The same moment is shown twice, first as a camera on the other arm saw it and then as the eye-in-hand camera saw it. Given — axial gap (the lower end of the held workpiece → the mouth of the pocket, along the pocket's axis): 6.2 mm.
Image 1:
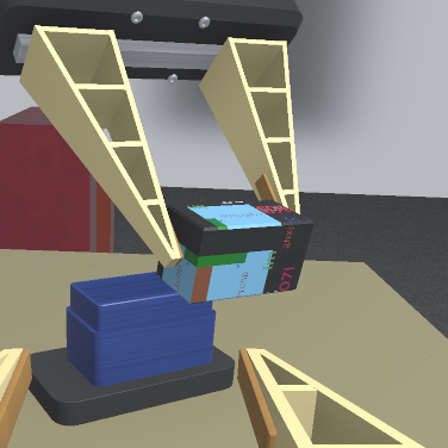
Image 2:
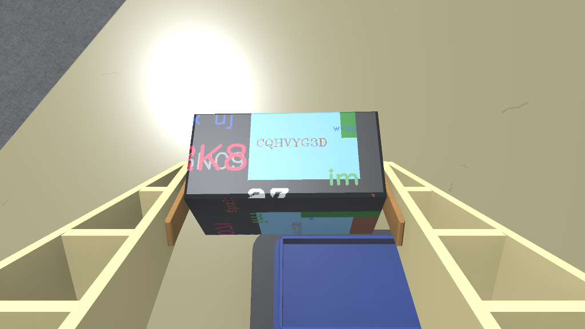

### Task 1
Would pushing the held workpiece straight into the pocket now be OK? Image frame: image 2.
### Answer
No. Swing the held workpiece's rear end 7° toward the bottom of the picture, pivoting on its leading end. Shift the held workpiece 25.7 mm right and 27.4 mm toward the bottom of the picture. Then guide it straight in.
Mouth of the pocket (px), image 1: [142, 285]
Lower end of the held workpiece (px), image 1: [226, 283]
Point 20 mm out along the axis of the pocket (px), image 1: [144, 241]
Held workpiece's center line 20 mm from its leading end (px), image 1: [235, 239]
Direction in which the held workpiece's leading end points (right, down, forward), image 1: [-0.12, 0.85, 0.51]
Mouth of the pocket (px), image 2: [365, 281]
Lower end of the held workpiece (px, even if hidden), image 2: [288, 196]
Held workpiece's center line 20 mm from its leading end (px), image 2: [286, 170]
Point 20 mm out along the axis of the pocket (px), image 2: [376, 273]
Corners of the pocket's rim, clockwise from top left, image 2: [282, 238], [444, 238], [454, 326], [282, 326]
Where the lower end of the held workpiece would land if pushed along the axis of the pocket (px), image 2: [289, 201]
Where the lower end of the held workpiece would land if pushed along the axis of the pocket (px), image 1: [225, 297]
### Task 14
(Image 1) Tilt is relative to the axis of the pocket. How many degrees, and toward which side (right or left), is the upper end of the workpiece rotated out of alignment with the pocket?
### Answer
5° to the right
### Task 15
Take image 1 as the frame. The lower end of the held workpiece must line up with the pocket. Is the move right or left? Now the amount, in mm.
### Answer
36.6 mm left
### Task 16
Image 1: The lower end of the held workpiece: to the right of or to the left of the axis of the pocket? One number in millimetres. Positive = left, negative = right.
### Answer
-36.6
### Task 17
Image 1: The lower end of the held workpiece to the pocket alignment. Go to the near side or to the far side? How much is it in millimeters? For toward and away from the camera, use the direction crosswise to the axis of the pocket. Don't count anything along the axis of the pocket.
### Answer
8.8 mm to the far side
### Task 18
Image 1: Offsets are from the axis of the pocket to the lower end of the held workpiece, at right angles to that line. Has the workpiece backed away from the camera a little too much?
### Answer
No
